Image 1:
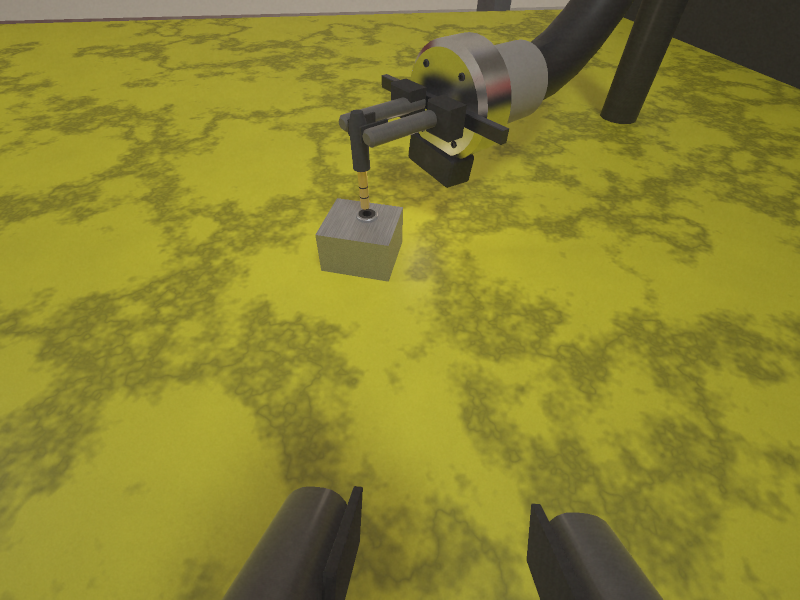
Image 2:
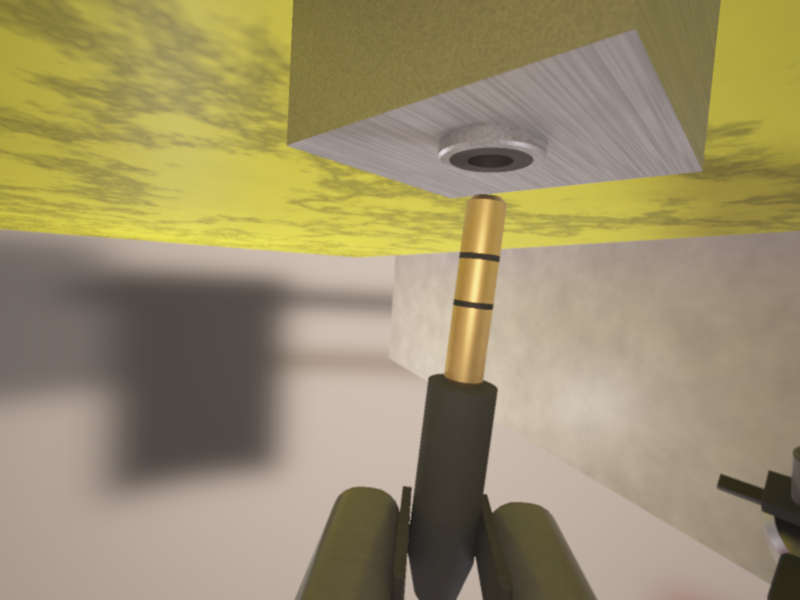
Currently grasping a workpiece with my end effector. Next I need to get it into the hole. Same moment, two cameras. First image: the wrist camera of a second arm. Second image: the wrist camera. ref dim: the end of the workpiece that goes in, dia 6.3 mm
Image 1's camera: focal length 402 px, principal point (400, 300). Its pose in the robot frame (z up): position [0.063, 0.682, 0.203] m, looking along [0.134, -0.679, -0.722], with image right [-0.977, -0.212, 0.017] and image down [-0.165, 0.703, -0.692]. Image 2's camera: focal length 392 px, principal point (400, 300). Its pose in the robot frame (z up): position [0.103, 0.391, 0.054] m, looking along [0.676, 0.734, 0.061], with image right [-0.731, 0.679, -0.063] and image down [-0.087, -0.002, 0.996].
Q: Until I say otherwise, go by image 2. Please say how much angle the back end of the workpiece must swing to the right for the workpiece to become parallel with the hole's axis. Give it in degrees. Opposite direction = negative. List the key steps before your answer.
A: Leading end at (487, 197)
50 mm back along its center line: (447, 500)
If it were straight, that would be at (464, 503)
The difference has a component of 17.5 px to the left
At about 6.16 px/mm, that's 17.5 / 6.16 = 2.8 mm
Its back end leans asin(2.8 / 50) = 3° that way, so its leading end points to the right
Answer: 3
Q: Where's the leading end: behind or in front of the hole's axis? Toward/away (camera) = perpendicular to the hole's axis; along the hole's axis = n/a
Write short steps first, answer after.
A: Image 2: leading end at (487, 197), hole at (490, 161)
Image 1: leading end at (365, 208), hole at (367, 213)
Let g be the gap along the axis, d the offset away from image 2's camera, and s the offset to the right in image 2
s ≈ 0.0 mm
In image 2 it looks 5.4 mm out along the axis: 0.96 g + 0.28 d = 5.4
In image 1 it looks -1.0 mm across the axis (right is positive): -0.75 d + 0.67 s = -1.0
Solving: g = 5.2 mm, d = 1.3 mm
Answer: Behind
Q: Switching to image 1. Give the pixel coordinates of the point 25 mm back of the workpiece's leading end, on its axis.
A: (362, 175)
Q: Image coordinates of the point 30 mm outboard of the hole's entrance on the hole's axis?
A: (365, 175)
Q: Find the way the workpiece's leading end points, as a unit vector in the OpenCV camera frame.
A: [0.02, 0.72, 0.69]
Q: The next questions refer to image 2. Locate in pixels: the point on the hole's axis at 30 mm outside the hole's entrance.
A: (475, 354)
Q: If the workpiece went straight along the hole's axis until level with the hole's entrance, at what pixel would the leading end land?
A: (489, 163)
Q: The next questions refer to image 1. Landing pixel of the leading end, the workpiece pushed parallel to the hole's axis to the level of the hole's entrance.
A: (365, 214)
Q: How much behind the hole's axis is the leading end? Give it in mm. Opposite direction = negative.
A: -0.8
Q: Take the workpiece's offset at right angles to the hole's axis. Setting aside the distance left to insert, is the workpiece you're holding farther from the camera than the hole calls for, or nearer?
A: Nearer
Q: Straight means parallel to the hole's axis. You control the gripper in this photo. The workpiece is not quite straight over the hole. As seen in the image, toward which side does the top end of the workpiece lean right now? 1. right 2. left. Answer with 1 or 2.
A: 2
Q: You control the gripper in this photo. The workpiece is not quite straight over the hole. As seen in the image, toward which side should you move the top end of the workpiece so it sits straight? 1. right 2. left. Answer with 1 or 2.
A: 1
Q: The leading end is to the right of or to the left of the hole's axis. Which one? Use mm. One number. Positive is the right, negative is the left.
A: -1.0
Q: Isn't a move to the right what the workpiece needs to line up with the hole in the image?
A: Yes
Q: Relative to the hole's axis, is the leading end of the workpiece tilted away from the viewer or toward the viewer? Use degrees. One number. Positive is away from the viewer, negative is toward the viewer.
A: -3
